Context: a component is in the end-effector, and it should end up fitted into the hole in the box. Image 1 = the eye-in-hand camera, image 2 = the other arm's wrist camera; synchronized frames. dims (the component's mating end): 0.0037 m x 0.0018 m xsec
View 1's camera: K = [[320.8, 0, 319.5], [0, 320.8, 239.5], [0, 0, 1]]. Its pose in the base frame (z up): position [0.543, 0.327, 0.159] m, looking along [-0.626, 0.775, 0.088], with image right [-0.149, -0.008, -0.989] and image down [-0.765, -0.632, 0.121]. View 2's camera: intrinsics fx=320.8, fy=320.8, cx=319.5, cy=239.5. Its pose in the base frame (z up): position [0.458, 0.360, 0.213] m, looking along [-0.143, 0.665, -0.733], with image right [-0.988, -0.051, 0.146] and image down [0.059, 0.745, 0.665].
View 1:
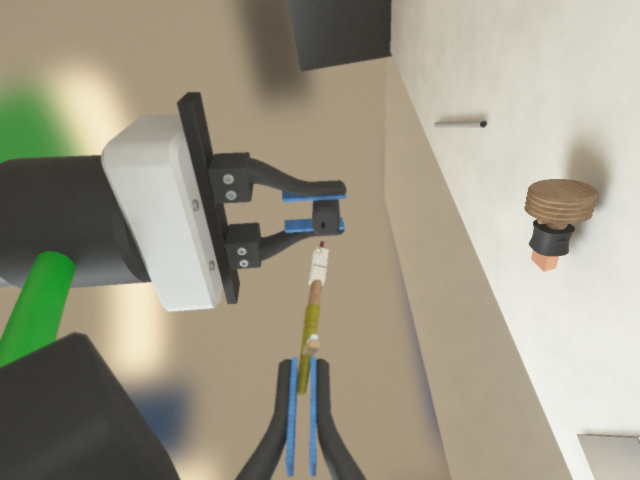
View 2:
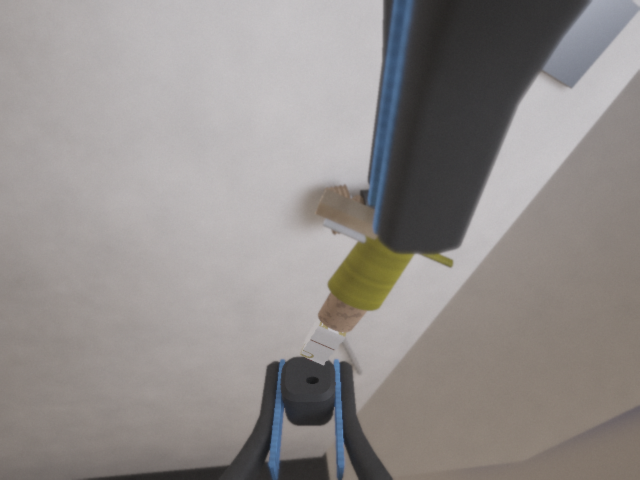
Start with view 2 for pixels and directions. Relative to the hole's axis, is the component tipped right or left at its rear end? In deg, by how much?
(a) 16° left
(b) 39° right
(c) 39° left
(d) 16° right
d
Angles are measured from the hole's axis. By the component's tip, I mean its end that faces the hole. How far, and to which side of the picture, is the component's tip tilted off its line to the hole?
16° to the left
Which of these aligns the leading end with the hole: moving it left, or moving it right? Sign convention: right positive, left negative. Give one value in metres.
0.000
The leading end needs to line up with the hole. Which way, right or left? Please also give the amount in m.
0.000 m
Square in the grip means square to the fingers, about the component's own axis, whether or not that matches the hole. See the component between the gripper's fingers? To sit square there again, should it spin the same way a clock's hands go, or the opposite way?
It should spin the opposite way to a clock's hands, by 14°.
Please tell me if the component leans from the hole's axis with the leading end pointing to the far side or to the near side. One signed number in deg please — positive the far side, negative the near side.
7
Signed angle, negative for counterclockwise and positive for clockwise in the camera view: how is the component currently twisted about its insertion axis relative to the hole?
16°
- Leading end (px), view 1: (322, 243)
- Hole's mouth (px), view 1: (323, 225)
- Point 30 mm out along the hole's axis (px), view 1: (322, 265)
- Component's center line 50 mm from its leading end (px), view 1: (306, 353)
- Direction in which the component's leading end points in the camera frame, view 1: [0.12, -0.79, 0.61]
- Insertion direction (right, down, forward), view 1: [0.01, -0.59, 0.81]
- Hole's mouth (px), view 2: (312, 380)
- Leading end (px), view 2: (310, 357)
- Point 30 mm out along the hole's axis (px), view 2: (310, 323)
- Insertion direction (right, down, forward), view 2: [0.00, 0.73, 0.68]
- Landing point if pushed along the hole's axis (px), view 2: (311, 381)
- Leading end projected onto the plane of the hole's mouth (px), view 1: (322, 224)
